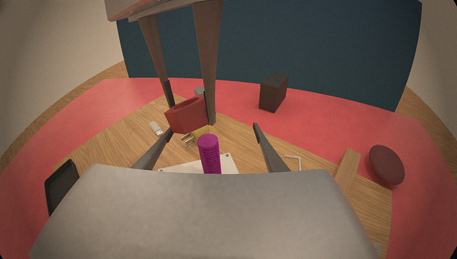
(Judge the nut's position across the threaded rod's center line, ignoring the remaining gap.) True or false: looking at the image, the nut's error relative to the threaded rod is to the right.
False
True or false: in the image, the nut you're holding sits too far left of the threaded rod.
True
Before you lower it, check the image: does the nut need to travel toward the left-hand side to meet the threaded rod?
No
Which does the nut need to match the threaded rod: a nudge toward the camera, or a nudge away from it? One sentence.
It needs a nudge away from the camera.
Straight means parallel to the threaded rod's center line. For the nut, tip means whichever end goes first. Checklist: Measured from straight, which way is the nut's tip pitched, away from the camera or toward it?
The tip is pitched 18° toward the camera.
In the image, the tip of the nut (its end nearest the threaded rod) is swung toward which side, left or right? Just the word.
right
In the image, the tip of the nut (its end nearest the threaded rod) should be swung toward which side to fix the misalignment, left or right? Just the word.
left
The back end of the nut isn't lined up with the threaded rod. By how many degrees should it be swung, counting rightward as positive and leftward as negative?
+13°
